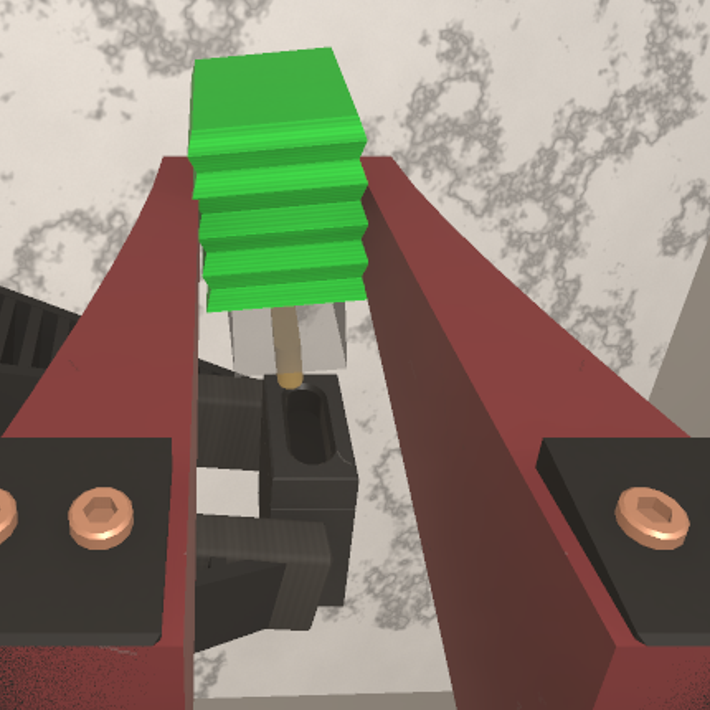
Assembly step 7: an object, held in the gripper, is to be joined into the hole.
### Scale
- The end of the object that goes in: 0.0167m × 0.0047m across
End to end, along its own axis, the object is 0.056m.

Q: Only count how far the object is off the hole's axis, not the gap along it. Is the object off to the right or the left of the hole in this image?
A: The left
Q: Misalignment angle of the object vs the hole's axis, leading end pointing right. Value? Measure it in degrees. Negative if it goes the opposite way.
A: 6
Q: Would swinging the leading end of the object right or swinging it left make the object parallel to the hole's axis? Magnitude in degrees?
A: 6° left
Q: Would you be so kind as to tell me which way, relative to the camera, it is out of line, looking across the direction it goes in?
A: Away from the camera
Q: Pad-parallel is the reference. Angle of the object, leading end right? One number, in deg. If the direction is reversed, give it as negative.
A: 6
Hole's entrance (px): (307, 421)
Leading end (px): (287, 360)
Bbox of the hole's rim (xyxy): [285, 386, 331, 460]
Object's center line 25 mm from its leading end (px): (279, 249)
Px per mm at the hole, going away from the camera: 3.9
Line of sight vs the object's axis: 50°
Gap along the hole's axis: 6.4 mm
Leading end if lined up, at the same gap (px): (309, 395)
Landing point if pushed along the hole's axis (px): (285, 385)
